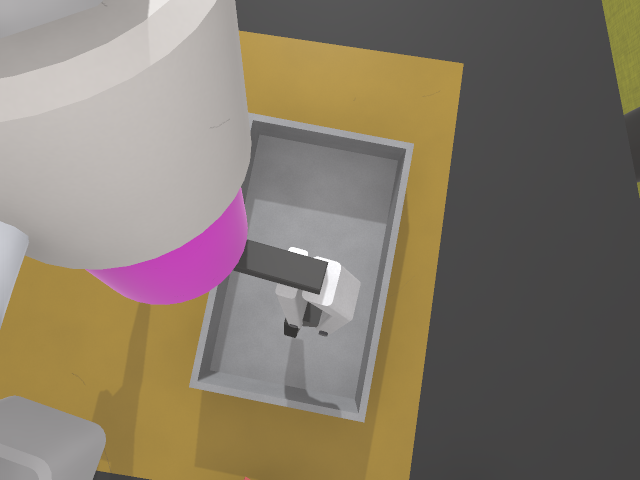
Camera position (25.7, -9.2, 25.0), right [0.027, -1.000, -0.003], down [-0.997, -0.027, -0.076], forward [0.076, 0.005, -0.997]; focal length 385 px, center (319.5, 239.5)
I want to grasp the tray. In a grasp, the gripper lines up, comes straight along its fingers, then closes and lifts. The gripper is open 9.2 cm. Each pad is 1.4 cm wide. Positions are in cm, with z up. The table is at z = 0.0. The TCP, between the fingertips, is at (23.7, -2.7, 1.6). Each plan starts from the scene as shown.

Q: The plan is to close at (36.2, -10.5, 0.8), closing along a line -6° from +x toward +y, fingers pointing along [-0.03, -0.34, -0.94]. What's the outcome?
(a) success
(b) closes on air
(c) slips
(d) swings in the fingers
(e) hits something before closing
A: a

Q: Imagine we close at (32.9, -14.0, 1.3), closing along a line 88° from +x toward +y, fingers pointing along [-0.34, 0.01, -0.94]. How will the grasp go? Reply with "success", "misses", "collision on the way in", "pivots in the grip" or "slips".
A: collision on the way in

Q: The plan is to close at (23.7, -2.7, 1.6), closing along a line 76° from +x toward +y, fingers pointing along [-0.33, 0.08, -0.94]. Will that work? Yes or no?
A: Yes

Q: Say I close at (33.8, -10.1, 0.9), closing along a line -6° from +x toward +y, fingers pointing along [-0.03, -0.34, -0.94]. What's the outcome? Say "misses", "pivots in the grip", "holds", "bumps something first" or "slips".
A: holds

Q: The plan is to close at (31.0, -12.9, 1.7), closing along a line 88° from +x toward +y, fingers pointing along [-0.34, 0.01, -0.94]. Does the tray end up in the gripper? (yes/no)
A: yes

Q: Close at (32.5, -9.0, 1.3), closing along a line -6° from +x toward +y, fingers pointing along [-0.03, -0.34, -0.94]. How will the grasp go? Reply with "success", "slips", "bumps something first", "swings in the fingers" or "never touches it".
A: success

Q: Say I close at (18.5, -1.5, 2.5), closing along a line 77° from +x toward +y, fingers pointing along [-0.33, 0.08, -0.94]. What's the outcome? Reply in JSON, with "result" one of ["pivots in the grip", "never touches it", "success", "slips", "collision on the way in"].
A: {"result": "collision on the way in"}

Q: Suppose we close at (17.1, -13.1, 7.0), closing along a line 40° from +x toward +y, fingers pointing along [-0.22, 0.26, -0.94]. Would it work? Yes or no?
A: No

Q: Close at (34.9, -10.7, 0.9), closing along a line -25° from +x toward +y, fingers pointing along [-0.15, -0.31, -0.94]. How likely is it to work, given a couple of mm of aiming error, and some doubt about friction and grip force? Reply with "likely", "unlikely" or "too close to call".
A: likely
